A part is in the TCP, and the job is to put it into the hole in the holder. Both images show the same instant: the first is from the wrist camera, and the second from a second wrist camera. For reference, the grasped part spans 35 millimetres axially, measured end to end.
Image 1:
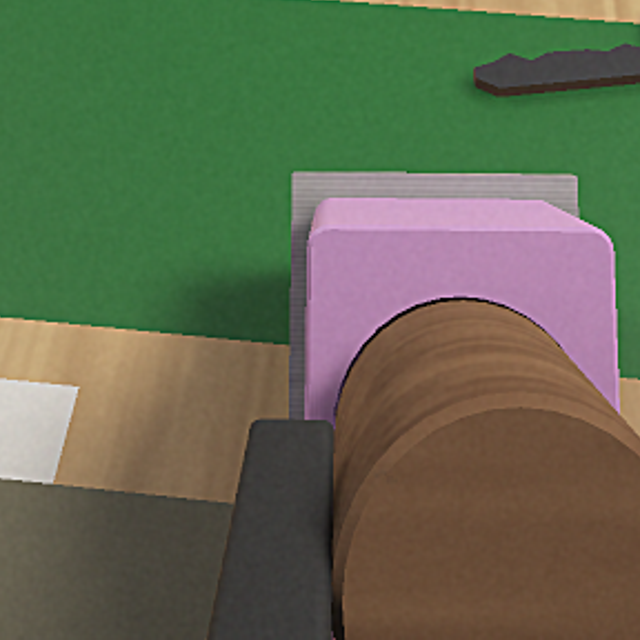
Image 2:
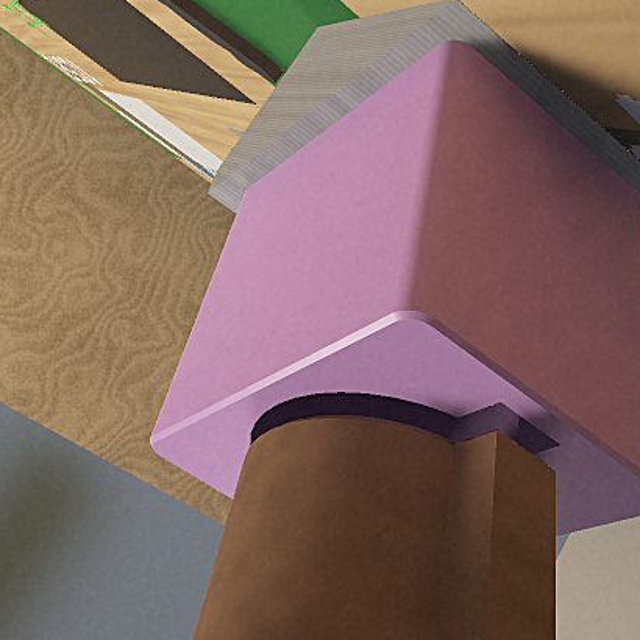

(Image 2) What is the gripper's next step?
It's lined up and straight, so push it straight in.
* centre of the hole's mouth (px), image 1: (462, 434)
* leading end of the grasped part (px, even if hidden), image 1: (464, 436)
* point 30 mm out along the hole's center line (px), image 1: (509, 564)
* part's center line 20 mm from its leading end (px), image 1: (492, 514)
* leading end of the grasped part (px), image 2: (382, 489)
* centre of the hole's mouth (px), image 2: (386, 474)
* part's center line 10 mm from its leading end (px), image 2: (361, 629)
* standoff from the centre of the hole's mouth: 1.3 mm
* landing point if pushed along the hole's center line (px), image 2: (385, 474)
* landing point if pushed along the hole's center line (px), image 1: (463, 432)

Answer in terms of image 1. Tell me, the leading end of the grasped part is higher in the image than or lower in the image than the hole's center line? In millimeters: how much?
0.2 mm higher
